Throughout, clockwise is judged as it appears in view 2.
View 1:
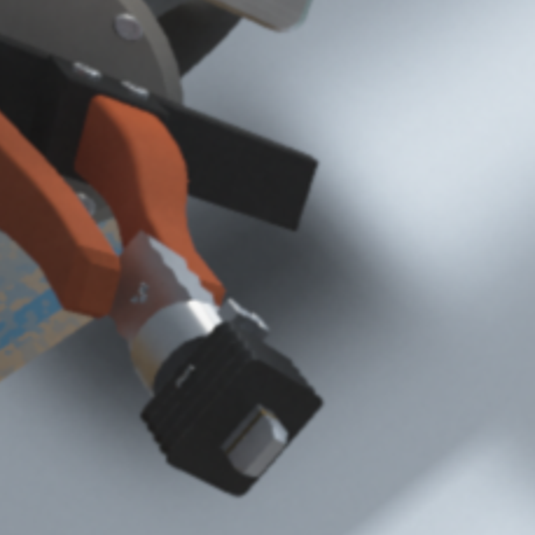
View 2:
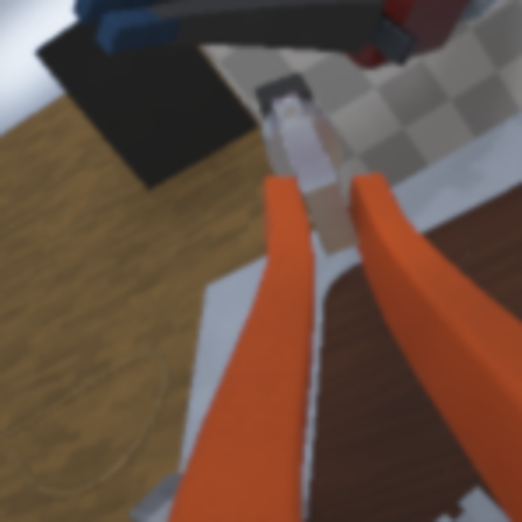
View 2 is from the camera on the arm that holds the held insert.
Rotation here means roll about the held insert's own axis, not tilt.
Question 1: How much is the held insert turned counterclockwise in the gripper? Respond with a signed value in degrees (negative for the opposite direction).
20
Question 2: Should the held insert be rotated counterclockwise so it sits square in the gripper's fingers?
no
